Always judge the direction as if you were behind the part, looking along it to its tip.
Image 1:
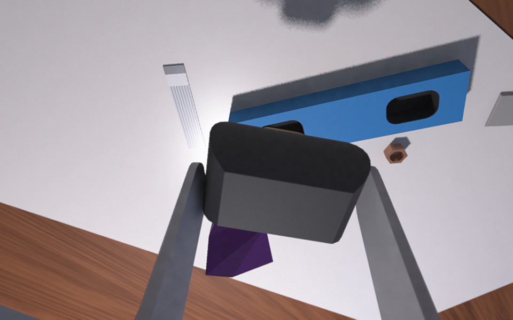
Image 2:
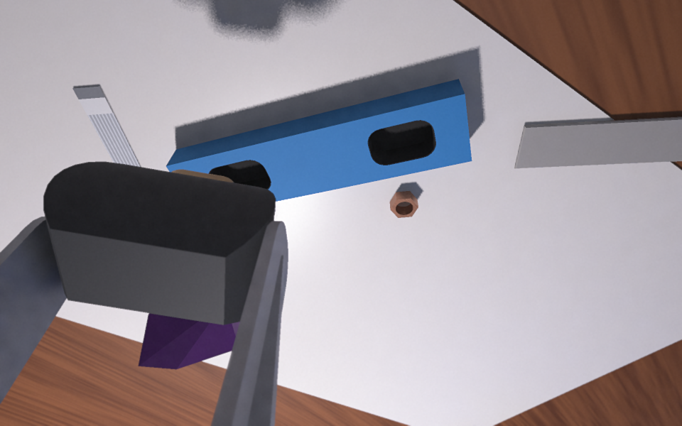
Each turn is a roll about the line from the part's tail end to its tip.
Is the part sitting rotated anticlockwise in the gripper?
No
